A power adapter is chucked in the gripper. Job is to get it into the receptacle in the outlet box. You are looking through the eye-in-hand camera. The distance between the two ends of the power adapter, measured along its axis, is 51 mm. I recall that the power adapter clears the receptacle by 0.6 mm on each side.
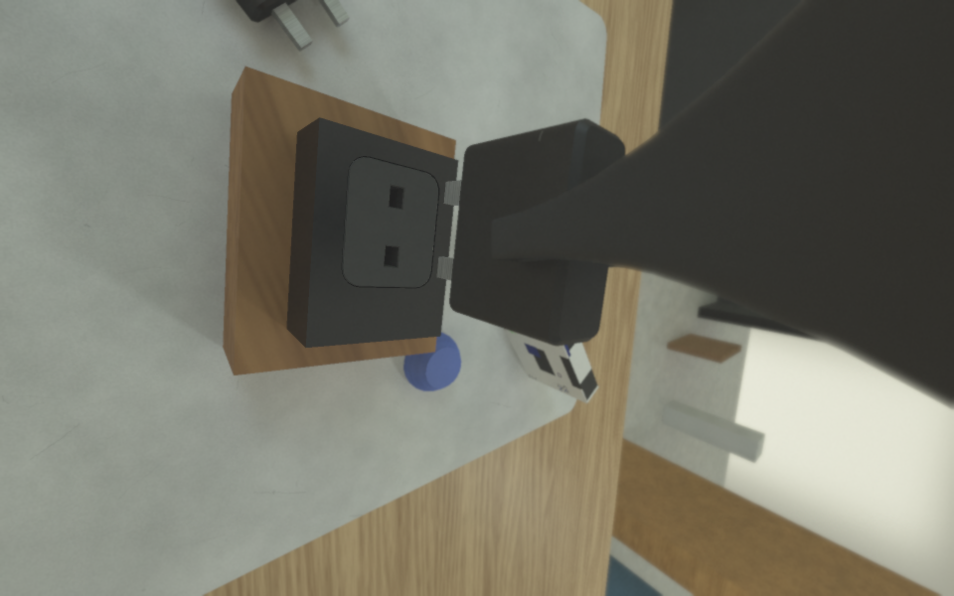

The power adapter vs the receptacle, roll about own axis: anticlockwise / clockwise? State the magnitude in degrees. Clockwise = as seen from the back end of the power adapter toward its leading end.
0.0 deg
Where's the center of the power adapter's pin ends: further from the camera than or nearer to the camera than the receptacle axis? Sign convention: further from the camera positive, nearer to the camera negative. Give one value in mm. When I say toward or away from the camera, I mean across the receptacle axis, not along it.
0
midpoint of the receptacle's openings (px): [394, 227]
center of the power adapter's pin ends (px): [445, 230]
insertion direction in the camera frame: [-0.65, -0.15, 0.75]
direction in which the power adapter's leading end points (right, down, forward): [-0.65, -0.15, 0.75]
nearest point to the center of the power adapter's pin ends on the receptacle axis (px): [445, 230]
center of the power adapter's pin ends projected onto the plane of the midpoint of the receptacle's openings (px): [394, 227]
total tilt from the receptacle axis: 0.1 deg
